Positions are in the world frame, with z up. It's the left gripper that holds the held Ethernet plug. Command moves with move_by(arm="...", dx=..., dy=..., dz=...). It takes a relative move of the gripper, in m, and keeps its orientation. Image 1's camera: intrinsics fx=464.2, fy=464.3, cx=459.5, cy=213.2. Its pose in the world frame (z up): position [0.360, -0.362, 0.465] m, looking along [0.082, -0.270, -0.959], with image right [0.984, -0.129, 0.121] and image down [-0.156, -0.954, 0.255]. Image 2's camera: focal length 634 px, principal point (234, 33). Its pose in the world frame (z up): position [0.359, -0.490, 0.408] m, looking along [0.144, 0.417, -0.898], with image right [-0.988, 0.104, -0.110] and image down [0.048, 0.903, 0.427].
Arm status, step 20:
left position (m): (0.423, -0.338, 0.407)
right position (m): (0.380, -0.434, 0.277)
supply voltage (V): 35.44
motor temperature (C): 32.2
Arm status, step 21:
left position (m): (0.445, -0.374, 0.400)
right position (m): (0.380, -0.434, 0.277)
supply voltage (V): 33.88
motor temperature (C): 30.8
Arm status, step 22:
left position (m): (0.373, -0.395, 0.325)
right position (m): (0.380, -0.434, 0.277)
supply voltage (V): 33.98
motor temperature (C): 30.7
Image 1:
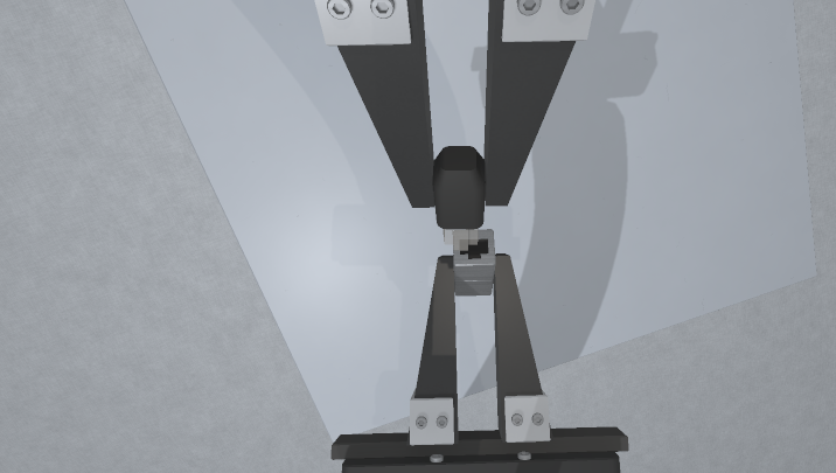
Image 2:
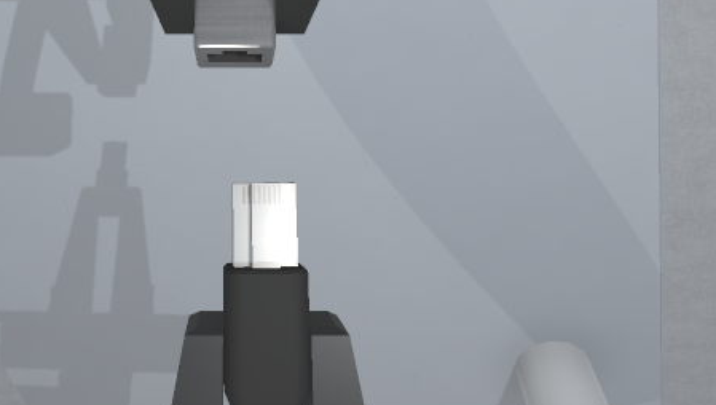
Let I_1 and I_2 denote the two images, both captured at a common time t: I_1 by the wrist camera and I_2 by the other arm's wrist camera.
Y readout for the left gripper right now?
-0.395 m
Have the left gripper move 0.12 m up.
move_by(arm="left", dx=0.000, dy=0.000, dz=0.120)
